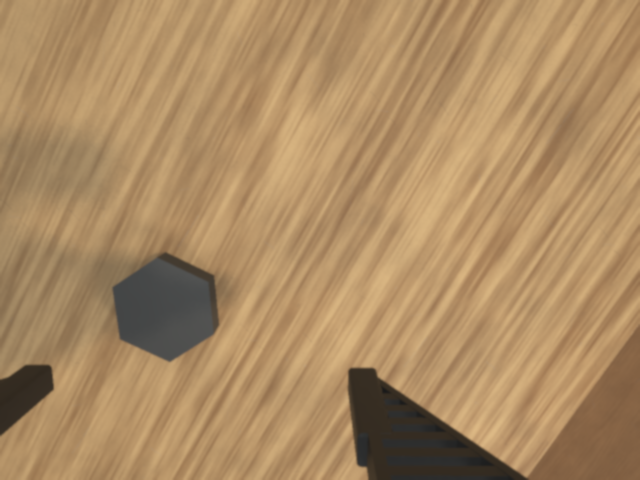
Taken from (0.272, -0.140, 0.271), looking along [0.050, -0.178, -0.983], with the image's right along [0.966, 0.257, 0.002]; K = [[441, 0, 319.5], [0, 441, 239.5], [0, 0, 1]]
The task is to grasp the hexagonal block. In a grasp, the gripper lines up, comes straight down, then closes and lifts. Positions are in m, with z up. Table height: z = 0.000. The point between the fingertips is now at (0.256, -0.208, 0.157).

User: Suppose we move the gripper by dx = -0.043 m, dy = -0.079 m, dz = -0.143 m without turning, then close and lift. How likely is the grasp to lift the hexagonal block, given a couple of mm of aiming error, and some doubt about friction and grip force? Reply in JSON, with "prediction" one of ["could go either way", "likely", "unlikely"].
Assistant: {"prediction": "unlikely"}

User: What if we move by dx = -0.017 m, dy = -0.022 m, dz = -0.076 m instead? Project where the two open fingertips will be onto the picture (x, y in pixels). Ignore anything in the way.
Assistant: (109, 330) and (288, 332)

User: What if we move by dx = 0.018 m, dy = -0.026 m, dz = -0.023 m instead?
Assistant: (135, 424) and (375, 426)

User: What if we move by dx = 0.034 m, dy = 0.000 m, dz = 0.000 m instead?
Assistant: (172, 405) and (461, 408)
